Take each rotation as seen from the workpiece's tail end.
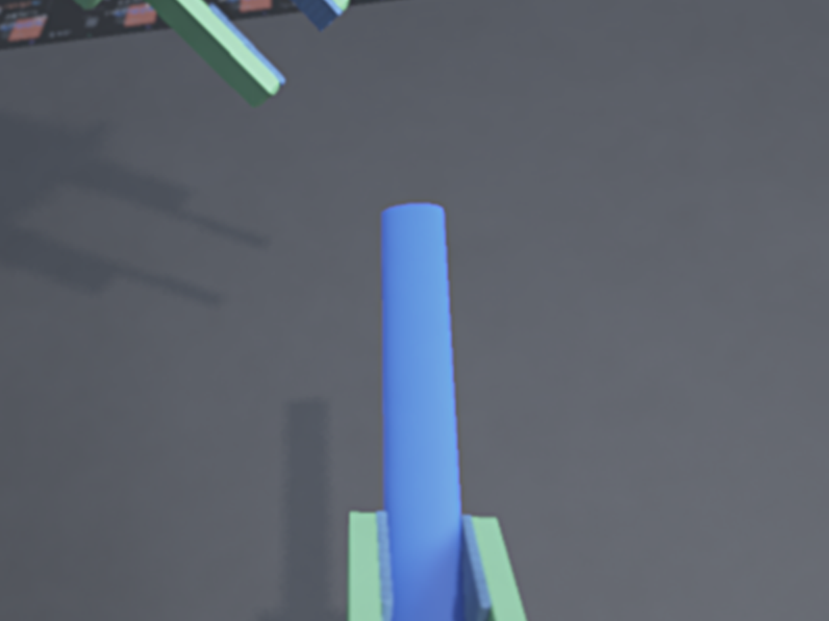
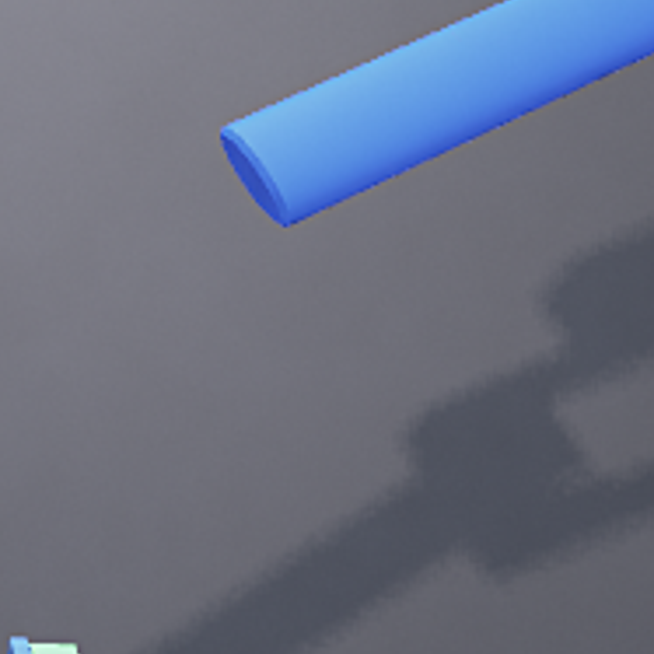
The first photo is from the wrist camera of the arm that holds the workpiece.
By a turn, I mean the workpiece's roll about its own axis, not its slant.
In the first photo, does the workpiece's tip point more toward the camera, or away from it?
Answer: away
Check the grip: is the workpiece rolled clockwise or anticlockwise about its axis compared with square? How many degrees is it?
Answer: anticlockwise, 10 degrees
